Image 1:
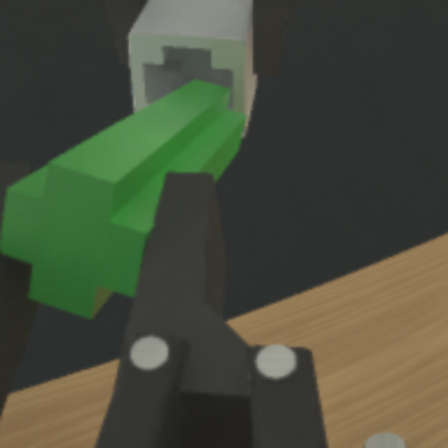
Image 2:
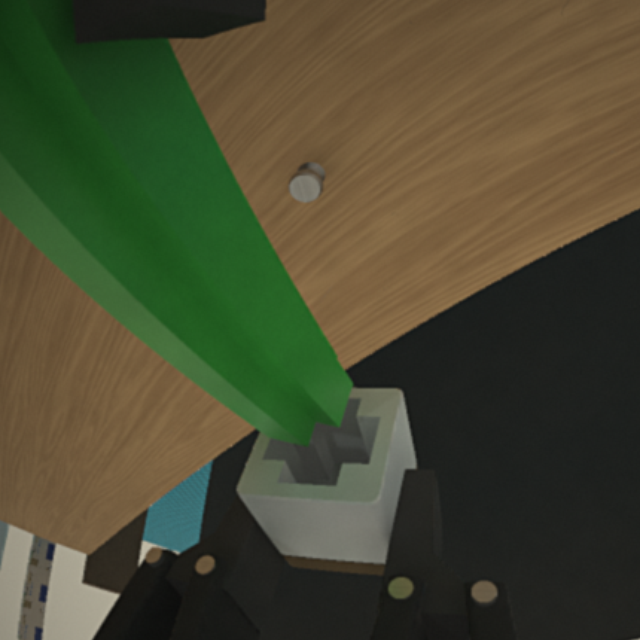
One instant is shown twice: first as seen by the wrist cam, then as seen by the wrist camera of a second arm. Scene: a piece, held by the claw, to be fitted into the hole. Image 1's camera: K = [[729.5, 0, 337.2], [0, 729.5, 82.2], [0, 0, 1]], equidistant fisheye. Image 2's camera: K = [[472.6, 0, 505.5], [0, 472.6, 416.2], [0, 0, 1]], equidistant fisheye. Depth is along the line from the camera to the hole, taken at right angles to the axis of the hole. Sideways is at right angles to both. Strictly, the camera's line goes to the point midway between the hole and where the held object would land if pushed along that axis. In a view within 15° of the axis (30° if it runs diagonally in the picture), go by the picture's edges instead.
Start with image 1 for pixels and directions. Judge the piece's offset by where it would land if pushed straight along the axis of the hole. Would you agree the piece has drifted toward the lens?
No
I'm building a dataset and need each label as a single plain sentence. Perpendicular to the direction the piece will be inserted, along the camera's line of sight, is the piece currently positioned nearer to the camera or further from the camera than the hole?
It is positioned further from the camera.
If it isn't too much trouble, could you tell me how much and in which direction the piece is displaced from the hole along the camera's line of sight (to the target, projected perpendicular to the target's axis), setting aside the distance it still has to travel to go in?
5.8 mm away from the camera
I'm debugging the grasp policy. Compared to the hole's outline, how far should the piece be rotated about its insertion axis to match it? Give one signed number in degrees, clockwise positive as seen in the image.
-10°
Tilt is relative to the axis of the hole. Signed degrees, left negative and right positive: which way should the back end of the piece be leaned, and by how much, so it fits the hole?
+9°
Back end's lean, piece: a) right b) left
b
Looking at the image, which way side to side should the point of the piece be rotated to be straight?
Left
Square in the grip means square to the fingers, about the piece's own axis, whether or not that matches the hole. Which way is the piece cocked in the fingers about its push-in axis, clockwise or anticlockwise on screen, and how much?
clockwise, 14°
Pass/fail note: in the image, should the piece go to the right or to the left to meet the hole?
To the left
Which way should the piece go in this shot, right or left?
It should go left.
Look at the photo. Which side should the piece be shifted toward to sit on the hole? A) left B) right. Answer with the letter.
A
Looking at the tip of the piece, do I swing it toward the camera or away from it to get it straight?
Toward
